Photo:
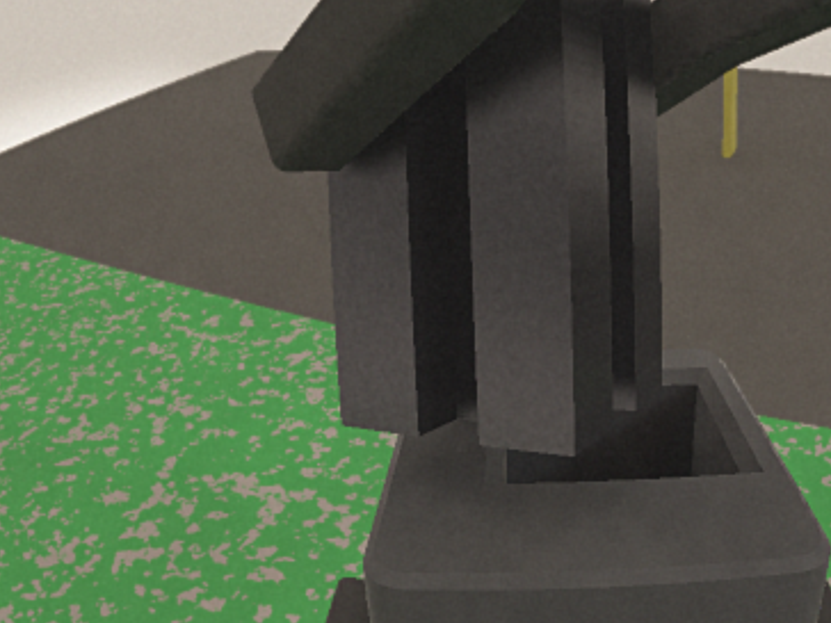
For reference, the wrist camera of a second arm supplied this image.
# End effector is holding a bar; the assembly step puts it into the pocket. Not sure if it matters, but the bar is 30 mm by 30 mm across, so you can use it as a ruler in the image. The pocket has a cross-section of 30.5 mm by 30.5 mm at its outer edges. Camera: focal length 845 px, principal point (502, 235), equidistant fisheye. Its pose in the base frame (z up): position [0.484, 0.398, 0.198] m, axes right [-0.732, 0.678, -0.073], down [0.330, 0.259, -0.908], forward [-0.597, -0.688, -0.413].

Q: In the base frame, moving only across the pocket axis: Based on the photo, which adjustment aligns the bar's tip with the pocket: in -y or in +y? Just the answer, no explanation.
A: +y

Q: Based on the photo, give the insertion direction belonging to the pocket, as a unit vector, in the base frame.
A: [0.16, 0.11, -0.98]

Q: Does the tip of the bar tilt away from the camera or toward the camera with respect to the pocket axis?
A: toward

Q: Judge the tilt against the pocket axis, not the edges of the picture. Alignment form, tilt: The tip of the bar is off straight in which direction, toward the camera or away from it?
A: The tip is off straight by 11° toward the camera.

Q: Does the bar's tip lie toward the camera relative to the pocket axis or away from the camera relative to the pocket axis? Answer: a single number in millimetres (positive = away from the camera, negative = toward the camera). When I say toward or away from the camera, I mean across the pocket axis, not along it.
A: -11

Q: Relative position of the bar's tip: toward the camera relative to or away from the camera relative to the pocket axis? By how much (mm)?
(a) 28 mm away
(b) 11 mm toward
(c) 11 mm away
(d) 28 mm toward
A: b

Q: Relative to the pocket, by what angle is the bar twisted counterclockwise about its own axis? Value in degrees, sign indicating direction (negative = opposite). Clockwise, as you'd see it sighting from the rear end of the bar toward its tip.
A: -27

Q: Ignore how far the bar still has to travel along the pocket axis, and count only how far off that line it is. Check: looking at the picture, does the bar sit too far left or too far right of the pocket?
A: Too far left

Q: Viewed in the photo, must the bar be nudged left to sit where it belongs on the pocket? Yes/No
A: No

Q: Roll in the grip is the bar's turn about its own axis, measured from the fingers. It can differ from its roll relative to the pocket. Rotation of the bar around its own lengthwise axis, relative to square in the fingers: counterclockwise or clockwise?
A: counterclockwise

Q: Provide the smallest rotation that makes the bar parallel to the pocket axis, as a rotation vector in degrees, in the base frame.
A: [-8, 7, -1]

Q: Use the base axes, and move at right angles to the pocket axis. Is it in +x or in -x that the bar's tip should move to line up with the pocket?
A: -x

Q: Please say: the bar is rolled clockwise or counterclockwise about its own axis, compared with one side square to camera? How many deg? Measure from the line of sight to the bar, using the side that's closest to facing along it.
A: clockwise, 28°

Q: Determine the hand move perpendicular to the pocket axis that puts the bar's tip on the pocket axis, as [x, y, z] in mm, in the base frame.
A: [-17.1, 2.0, -2.6]

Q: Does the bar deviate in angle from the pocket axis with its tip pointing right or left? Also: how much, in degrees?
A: right, 1°

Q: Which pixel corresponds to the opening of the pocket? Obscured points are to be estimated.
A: (612, 418)

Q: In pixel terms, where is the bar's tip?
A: (511, 409)

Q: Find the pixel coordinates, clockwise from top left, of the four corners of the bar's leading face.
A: (341, 425), (467, 375), (662, 390), (574, 456)

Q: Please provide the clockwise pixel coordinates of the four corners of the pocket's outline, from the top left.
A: (504, 378), (697, 372), (744, 465), (500, 475)

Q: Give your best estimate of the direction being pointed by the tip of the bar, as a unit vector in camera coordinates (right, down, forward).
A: [0.03, 1.00, 0.05]

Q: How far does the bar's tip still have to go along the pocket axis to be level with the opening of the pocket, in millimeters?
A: 7 mm

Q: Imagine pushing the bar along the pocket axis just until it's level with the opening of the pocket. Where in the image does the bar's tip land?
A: (512, 457)
